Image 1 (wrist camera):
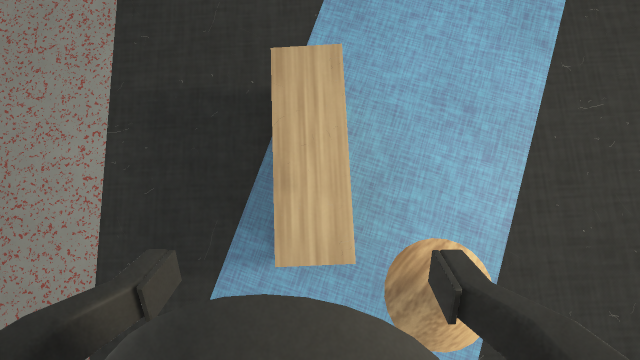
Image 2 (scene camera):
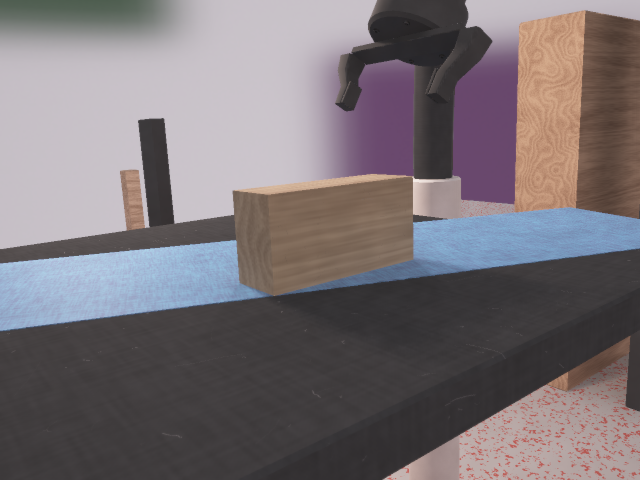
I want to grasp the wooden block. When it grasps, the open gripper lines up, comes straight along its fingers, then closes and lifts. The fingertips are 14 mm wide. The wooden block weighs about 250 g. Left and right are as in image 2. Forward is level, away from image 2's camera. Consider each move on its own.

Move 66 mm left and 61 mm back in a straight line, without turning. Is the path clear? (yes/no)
yes

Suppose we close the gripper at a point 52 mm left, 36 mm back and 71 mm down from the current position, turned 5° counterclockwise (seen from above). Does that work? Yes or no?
Yes

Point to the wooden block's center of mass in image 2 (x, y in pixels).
(329, 227)

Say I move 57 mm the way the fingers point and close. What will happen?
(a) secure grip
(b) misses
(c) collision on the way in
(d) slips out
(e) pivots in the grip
b

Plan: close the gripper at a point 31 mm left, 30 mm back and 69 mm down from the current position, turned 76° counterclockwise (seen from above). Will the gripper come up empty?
Yes.

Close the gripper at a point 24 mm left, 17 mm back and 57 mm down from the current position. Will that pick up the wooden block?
Yes

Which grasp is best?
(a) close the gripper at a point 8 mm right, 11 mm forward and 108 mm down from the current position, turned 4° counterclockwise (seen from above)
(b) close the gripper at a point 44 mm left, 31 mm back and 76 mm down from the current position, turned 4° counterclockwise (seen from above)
(b)

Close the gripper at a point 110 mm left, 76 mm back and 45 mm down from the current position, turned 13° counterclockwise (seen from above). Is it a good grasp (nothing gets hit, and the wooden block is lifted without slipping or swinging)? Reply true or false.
false

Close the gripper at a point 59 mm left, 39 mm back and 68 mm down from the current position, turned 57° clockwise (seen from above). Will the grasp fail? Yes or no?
Yes

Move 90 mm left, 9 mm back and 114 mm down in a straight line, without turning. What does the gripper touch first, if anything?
The wooden block
